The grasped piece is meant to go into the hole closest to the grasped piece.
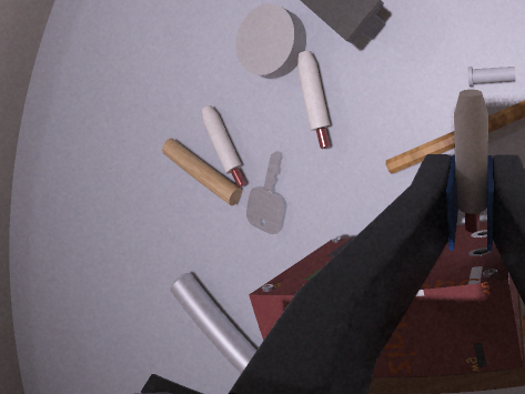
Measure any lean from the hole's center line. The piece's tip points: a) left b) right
a
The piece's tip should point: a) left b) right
b
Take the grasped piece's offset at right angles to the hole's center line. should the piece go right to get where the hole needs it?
yes
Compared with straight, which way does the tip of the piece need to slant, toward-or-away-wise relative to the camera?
Toward the camera
